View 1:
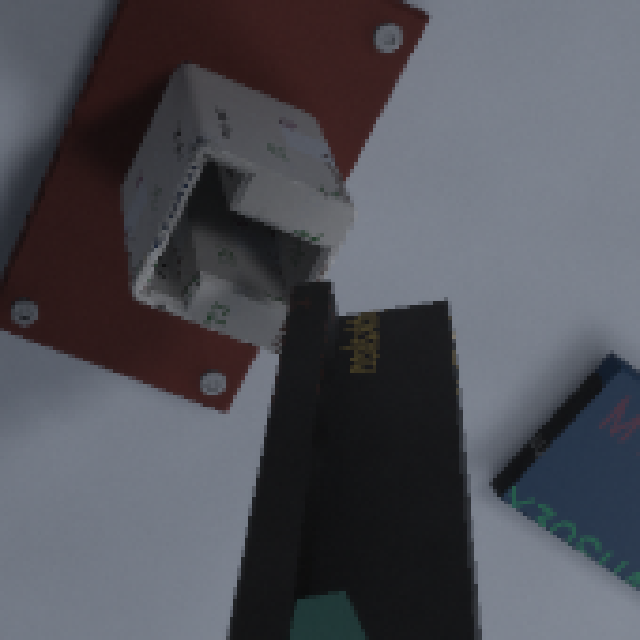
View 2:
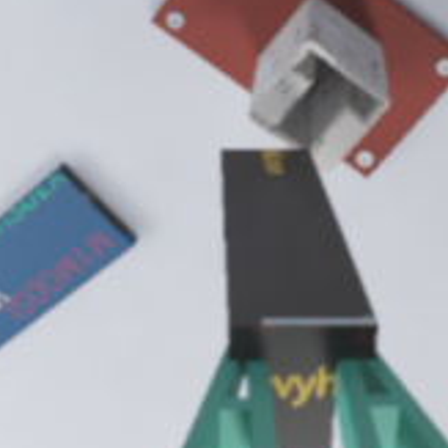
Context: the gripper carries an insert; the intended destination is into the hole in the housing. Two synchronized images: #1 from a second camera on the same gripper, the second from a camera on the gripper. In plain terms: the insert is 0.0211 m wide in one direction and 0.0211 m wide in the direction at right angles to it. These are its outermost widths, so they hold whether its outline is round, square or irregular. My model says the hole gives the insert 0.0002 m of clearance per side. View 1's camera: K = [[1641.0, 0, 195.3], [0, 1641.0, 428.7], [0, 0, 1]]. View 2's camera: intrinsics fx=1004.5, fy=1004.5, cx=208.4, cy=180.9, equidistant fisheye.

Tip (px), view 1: (378, 343)
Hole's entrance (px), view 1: (243, 253)
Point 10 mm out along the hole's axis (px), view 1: (250, 280)
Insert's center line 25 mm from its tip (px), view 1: (376, 413)
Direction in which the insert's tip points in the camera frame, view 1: [0.11, -0.40, 0.91]
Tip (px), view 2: (264, 190)
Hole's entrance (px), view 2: (318, 109)
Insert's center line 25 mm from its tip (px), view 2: (270, 223)
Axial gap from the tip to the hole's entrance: 14.0 mm
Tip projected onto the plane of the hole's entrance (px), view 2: (268, 166)
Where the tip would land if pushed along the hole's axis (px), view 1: (362, 303)
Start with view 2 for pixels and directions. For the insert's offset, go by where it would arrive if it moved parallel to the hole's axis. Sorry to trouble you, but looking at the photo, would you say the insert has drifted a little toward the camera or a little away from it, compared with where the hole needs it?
away
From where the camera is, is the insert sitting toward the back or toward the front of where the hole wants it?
back
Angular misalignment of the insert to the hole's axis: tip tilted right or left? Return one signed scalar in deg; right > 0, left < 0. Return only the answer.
-6
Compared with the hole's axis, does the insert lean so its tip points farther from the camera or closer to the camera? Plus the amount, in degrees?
10° farther
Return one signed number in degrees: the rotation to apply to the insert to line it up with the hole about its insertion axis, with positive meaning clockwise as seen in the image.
36
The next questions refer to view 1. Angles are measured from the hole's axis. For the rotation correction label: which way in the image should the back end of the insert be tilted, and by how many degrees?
Right, 9°
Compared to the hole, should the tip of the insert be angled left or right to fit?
Left.
